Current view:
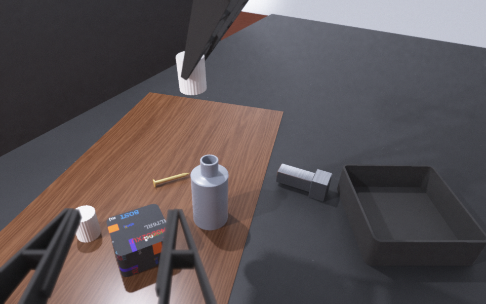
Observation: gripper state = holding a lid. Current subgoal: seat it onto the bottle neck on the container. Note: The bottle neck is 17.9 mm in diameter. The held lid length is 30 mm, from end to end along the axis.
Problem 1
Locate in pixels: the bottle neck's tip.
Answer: (209, 159)

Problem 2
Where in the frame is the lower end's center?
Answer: (193, 88)

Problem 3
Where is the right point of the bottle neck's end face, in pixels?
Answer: (218, 159)

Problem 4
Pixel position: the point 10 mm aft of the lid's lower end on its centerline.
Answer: (192, 78)

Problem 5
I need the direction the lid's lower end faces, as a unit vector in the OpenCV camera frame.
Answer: [0.00, 0.79, 0.62]

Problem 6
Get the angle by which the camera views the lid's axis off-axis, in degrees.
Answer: 63 degrees

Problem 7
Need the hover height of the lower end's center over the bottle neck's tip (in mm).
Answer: 73.6 mm

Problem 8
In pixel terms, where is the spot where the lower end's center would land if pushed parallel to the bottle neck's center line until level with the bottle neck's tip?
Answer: (196, 157)

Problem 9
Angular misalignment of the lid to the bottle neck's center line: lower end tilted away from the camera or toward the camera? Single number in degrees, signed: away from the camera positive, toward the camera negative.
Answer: +3

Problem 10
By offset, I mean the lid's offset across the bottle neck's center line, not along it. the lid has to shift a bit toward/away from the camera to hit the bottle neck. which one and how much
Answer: toward, 4.8 mm

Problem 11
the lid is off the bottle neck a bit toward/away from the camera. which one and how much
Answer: away, 4.8 mm
